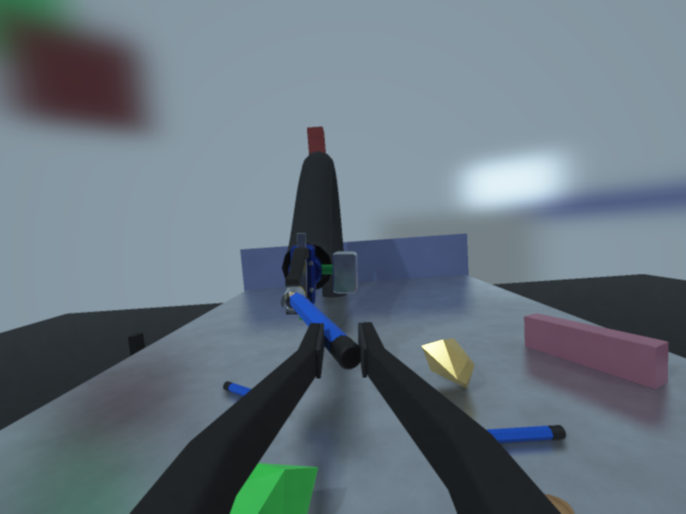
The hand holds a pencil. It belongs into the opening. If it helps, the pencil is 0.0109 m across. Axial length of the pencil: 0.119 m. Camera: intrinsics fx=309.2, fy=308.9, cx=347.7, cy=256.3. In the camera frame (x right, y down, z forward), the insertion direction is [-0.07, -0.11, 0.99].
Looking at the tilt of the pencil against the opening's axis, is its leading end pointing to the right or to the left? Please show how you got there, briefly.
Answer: Leading end at (289,292)
50 mm back along its center line: (307,310)
If it were straight, that would be at (279,311)
The difference has a component of 27.1 px to the right
At about 1.69 px/mm, that's 27.1 / 1.69 = 16.0 mm
Its rear end leans asin(16.0 / 50) = 19° that way, so its leading end points to the left
Answer: Left
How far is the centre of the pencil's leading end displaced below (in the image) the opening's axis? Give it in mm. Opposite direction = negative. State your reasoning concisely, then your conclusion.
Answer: Leading end at (289,292), opening at (292,302)
Gap along the axis ≈ 23.2 mm
Pushed straight in, it lands at (293,286)
Its miss has a component of 16.3 px toward the top of the picture
Scale that way ≈ 1.18 px/mm
Offset = 16.3 / 1.18 = 13.8 mm
Answer: -13.8
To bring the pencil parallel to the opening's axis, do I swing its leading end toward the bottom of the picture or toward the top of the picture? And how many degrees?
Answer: Down, 1°
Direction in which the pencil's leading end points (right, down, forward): [-0.38, -0.12, 0.92]
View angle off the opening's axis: 16°
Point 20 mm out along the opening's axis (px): (289,309)
